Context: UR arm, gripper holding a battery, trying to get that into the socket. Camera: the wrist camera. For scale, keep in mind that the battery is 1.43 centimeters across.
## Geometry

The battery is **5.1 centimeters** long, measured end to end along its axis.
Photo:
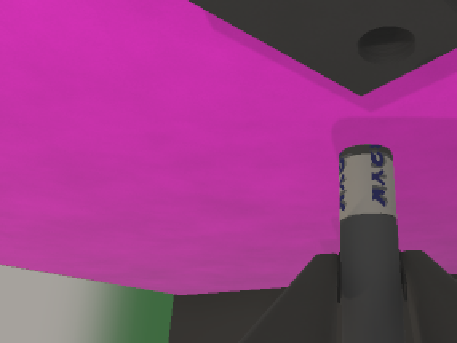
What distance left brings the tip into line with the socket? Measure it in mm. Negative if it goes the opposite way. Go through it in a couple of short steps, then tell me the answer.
Tip at (365, 154), socket at (386, 46)
Gap along the axis ≈ 26.5 mm
Pushed straight in, it lands at (361, 70)
Its miss has a component of 26.0 px left
Scale that way ≈ 3.62 px/mm
Offset = 26.0 / 3.62 = 7.2 mm
Answer: -7.2
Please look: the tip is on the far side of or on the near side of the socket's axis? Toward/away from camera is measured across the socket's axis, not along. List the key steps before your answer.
Tip at (365, 154), socket at (386, 46)
Gap along the axis ≈ 26.5 mm
Pushed straight in, it lands at (361, 70)
Its miss has a component of 22.0 px to the far side
Scale that way ≈ 2.17 px/mm
Offset = 22.0 / 2.17 = 10.1 mm
Answer: far side
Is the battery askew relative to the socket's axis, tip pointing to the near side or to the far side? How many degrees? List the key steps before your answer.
If it were straight, the battery would be seen about 66° from end-on
It's seen about 66° from end-on
Its rear end leans 66 - 66 = 0°
Answer: 0 degrees
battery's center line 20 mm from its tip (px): (368, 227)
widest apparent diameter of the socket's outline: 61 px
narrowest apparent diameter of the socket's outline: 38 px
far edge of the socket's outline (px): (386, 64)
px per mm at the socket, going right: 3.8
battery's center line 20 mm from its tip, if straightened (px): (368, 227)
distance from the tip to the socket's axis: 12.4 mm
